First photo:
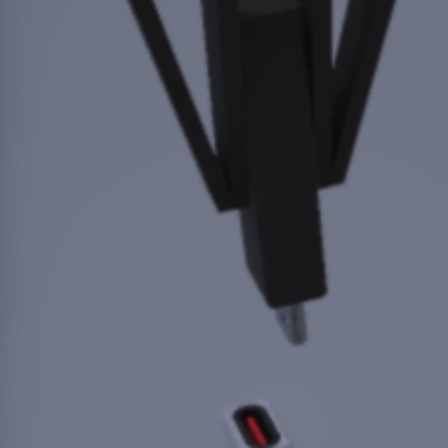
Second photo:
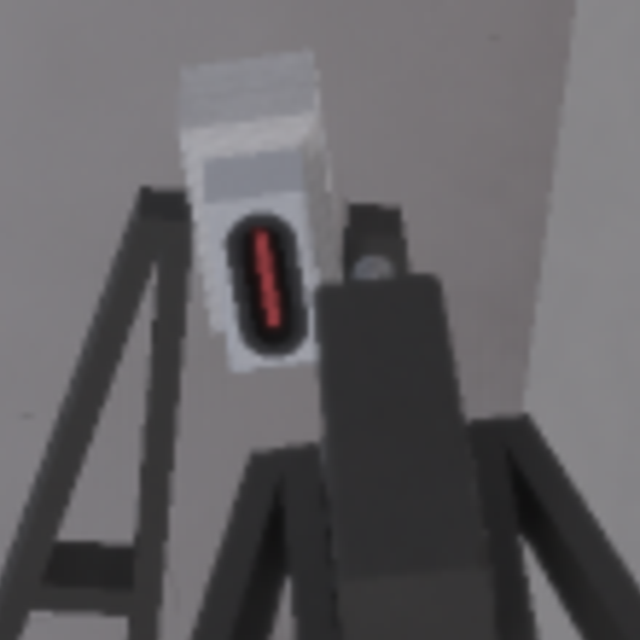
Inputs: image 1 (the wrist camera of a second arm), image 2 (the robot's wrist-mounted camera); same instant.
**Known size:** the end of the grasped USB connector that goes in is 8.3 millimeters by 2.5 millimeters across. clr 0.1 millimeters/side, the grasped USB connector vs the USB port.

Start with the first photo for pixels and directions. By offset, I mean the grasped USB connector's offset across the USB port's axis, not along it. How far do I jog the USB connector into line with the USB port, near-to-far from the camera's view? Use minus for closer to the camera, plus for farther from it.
-3.8 mm
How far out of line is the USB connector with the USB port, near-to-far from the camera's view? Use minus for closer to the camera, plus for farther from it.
+3.8 mm
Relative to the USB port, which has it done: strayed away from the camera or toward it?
away
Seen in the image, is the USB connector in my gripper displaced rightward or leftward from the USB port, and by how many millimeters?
Rightward, 6.1 mm
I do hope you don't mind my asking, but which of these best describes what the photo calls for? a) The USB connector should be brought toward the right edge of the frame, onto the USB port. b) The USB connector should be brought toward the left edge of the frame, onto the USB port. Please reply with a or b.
b
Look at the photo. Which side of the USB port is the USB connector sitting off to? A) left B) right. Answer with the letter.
B
